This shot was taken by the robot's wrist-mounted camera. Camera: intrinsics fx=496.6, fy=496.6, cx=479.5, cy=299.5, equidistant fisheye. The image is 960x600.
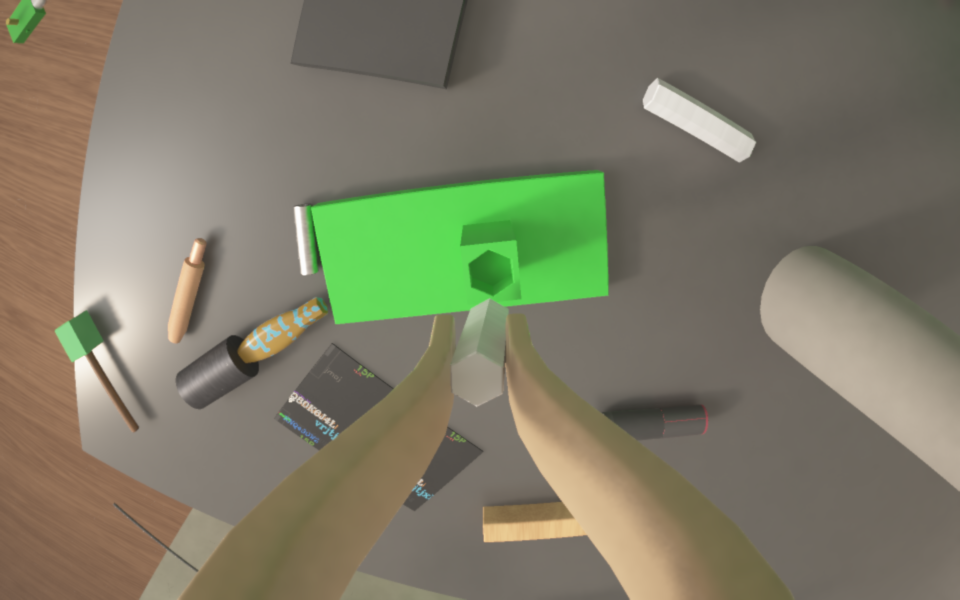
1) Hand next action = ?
Tilt the grasped peg's tail end 4.4° right and 6.9° farther from the camera, pivoting on its leading end. Turn it 5.7° counterclockwise, as seen from its tail end. Shift the grasped peg 1.4 mm right and 11.7 mm closer to the camera. Then slide it straight in.

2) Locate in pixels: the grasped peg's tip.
(489, 318)

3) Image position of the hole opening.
(491, 273)

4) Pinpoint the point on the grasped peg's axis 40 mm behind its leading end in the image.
(478, 369)

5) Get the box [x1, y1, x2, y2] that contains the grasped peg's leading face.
[471, 299, 508, 338]

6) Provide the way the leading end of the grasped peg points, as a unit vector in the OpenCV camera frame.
[0.08, -0.25, 0.97]

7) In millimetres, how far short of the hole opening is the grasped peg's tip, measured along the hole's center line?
8.3 mm
